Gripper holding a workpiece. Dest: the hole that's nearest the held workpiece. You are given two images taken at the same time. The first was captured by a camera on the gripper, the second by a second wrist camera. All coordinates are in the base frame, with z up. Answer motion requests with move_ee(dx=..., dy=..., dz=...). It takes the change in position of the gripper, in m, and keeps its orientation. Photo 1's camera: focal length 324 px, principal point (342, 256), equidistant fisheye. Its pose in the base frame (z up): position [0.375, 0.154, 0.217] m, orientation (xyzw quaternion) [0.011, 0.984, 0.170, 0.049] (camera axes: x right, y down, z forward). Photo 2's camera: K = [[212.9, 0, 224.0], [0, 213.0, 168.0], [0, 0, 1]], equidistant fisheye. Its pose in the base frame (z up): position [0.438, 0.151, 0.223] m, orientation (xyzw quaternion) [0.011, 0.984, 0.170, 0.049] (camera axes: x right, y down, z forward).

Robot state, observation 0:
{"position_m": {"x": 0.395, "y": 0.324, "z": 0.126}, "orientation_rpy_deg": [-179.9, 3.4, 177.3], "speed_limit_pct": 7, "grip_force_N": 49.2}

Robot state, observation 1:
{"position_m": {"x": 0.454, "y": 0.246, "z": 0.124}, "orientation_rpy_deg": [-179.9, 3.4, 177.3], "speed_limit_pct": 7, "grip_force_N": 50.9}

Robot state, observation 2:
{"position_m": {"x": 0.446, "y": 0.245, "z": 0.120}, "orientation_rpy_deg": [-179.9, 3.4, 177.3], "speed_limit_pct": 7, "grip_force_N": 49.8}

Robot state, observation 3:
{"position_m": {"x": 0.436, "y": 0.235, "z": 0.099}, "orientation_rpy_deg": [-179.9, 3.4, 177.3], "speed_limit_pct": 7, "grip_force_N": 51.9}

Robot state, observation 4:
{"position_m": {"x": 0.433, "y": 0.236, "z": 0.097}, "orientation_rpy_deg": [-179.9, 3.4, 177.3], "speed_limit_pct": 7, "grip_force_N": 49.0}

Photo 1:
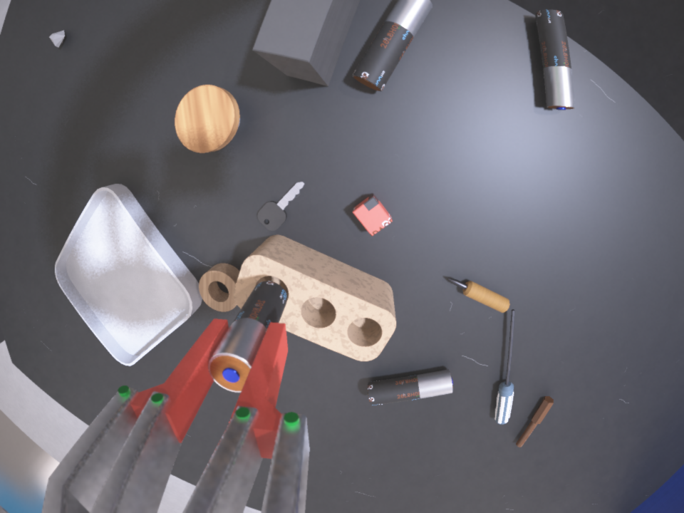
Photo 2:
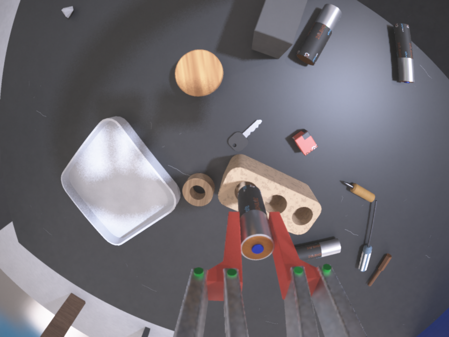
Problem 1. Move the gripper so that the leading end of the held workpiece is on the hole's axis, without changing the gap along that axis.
move_ee(dx=0.003, dy=0.003, dz=0.000)
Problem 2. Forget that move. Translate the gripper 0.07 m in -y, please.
move_ee(dx=0.000, dy=-0.070, dz=0.000)
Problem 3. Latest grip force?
49.0 N
